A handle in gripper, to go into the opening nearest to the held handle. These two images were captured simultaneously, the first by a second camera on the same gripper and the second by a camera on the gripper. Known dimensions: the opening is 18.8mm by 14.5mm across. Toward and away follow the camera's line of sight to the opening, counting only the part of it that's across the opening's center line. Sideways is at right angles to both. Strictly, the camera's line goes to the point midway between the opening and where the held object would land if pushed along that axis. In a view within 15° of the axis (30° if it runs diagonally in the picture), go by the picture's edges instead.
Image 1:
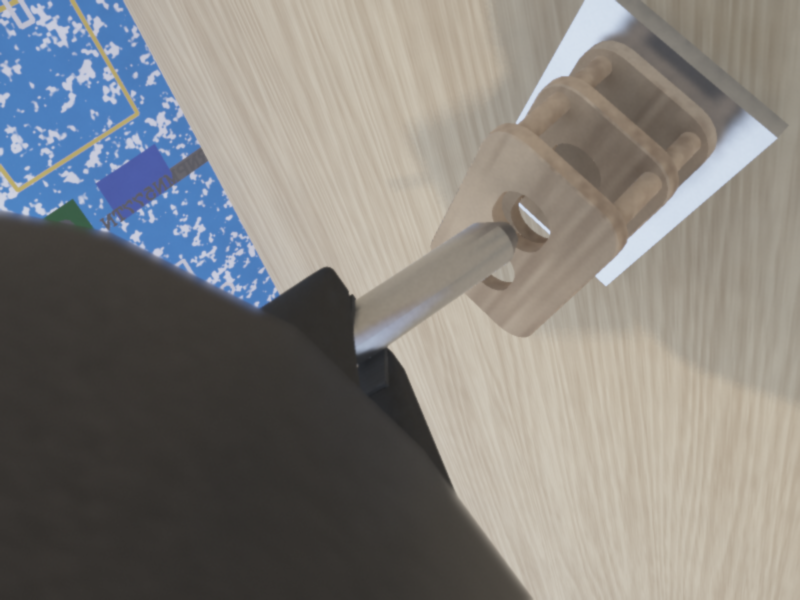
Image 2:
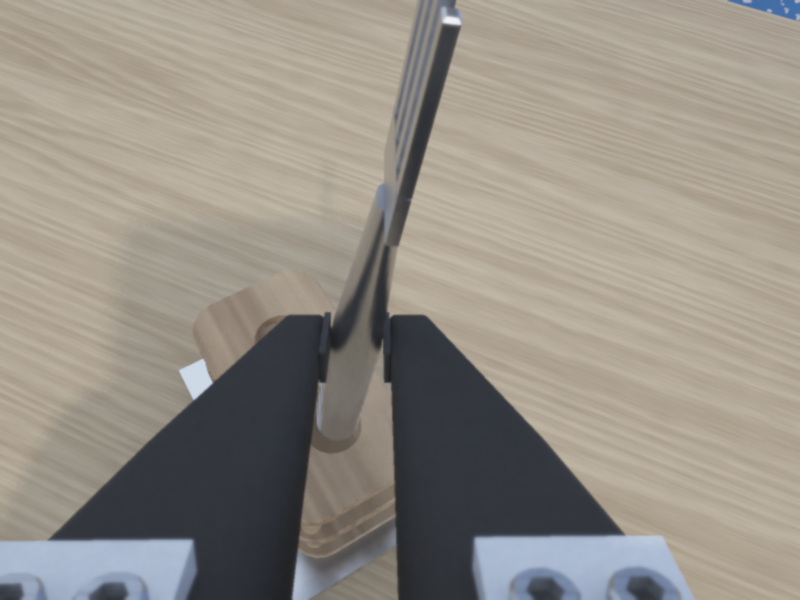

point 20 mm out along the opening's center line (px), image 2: (325, 385)
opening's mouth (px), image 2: (328, 418)
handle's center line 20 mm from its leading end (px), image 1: (435, 279)
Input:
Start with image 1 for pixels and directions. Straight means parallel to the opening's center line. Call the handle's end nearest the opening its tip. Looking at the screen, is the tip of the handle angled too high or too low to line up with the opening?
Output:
Too low
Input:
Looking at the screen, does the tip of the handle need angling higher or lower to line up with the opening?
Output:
Higher
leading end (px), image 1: (504, 233)
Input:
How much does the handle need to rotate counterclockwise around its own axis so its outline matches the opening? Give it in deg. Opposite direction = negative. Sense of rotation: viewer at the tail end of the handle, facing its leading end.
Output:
+31
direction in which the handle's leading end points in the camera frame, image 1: [0.77, -0.51, 0.39]
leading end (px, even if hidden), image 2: (335, 419)
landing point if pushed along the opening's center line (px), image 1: (525, 214)
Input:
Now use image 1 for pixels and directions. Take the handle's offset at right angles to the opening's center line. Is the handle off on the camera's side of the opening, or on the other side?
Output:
the camera's side
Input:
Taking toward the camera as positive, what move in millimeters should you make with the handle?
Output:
-3.8 mm
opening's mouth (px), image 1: (519, 222)
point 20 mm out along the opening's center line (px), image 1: (462, 277)
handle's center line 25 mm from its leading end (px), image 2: (348, 370)
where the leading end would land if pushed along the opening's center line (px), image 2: (336, 430)
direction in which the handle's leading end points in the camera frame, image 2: [-0.17, 0.56, 0.81]
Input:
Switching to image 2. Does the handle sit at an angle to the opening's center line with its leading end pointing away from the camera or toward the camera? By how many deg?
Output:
2° toward
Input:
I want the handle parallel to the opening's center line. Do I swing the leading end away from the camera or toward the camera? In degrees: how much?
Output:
2° away
